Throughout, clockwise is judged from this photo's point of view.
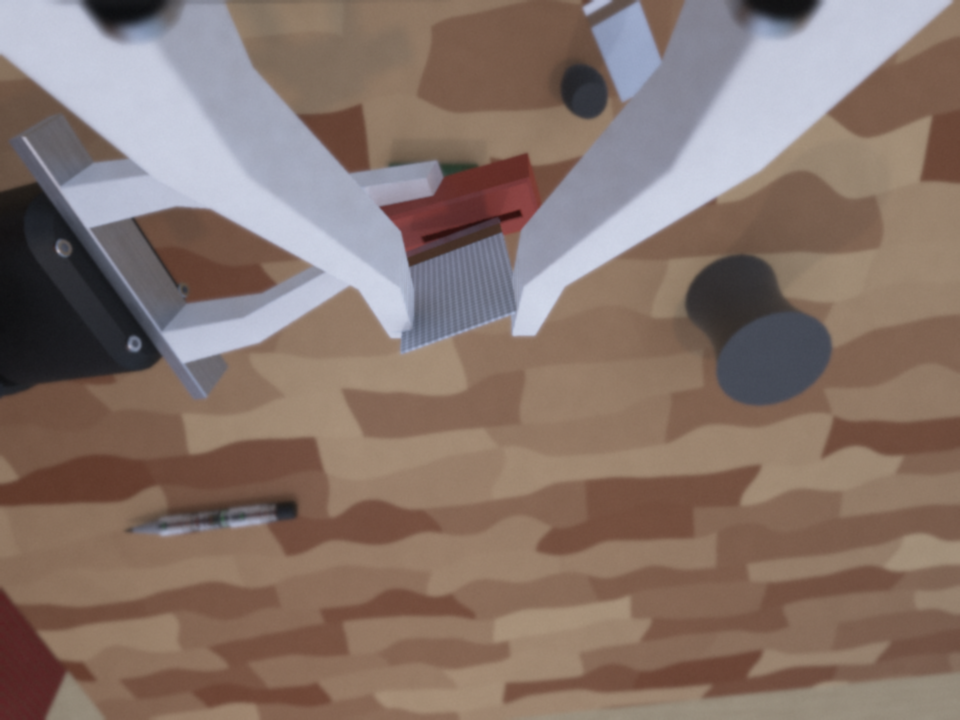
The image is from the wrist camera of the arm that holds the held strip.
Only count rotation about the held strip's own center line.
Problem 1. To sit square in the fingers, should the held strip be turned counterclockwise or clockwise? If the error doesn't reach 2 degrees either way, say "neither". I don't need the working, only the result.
clockwise
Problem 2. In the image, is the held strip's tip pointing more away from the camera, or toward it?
away
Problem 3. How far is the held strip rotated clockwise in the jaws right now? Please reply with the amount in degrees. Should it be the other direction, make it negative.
-20
